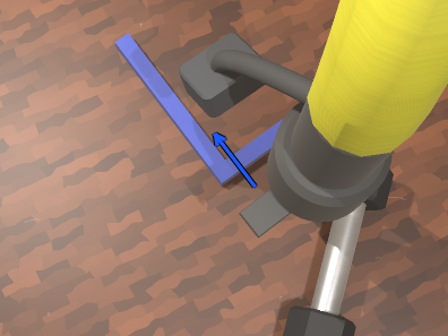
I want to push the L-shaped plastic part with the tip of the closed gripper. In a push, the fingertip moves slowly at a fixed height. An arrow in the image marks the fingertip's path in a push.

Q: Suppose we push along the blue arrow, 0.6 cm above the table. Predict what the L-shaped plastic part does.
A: It slides along with almost no turn.
